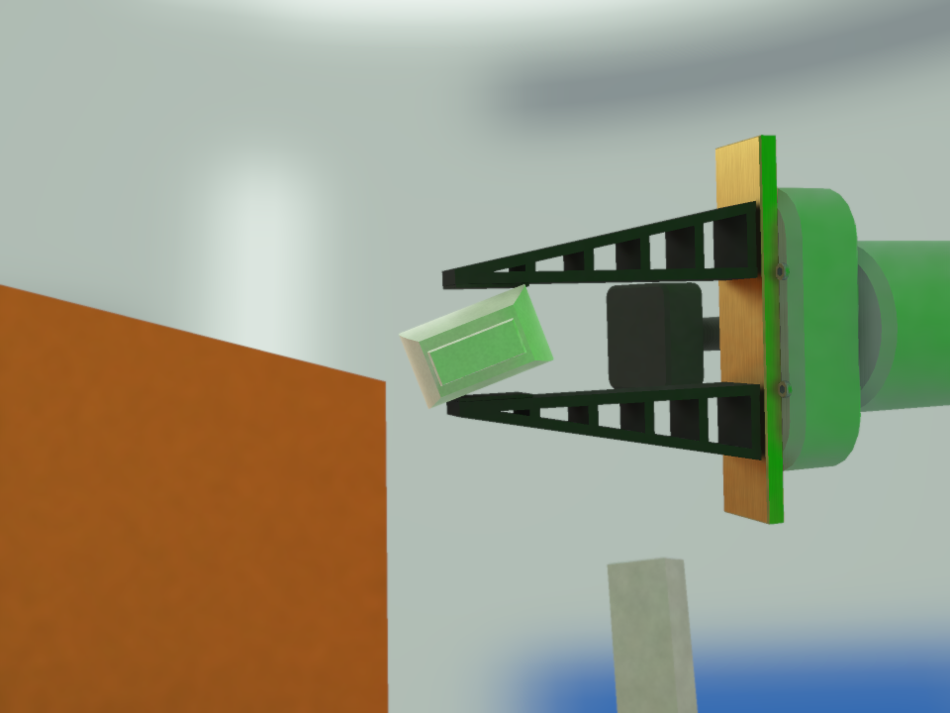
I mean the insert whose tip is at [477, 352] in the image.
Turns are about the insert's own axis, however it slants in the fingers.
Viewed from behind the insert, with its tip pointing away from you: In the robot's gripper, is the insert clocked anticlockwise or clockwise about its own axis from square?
Clockwise
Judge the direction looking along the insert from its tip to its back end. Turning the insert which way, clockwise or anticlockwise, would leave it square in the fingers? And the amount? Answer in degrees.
20° clockwise
